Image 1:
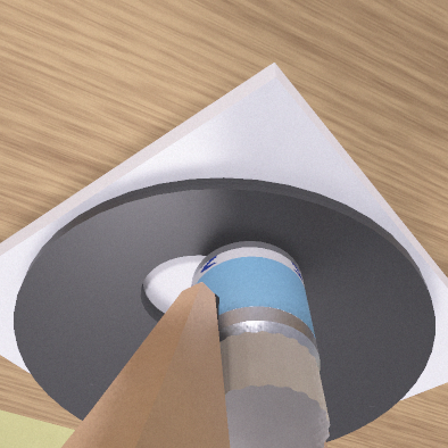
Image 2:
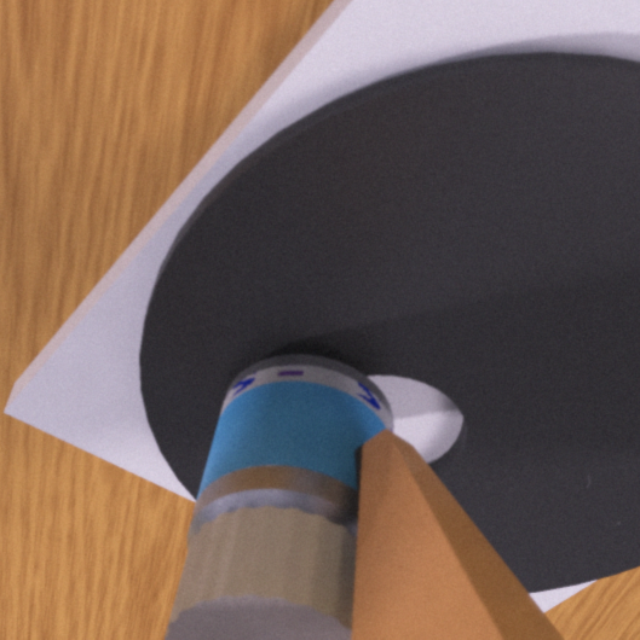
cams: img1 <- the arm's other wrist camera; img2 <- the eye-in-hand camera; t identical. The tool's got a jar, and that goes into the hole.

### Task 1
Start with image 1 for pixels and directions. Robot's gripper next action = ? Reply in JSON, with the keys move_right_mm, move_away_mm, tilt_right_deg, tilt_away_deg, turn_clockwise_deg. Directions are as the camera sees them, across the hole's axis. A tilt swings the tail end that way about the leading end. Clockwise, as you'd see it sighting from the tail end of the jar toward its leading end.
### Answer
{"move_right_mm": -11.6, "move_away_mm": 9.0, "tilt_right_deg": -3, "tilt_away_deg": 7, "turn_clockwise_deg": 0}
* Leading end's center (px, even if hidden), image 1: (246, 280)
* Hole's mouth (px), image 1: (199, 297)
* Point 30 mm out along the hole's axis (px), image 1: (189, 410)
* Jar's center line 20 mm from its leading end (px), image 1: (252, 344)
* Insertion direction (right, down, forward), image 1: [0.00, -0.54, 0.84]
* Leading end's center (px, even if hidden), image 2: (309, 409)
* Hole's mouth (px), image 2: (375, 440)
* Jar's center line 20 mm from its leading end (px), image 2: (292, 514)
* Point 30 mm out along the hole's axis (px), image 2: (392, 612)
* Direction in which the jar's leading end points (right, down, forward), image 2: [0.13, -0.51, 0.85]
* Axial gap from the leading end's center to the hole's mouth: 1.7 mm
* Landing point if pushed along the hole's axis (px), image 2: (309, 401)
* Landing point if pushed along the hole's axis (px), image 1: (246, 275)
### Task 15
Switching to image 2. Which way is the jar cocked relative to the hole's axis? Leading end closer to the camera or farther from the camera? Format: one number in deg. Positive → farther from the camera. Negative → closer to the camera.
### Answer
2
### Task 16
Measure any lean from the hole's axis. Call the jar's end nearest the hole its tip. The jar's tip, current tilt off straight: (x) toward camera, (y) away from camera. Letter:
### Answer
y
